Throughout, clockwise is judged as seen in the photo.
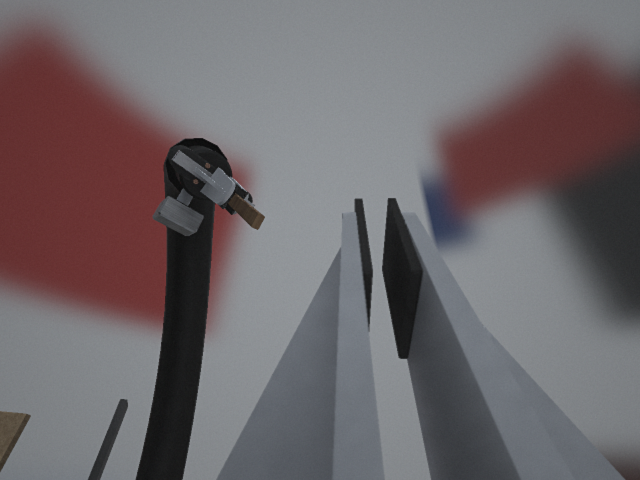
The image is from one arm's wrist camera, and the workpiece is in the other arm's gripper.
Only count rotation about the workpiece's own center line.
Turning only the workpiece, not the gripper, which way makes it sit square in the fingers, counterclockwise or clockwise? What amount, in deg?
9° clockwise
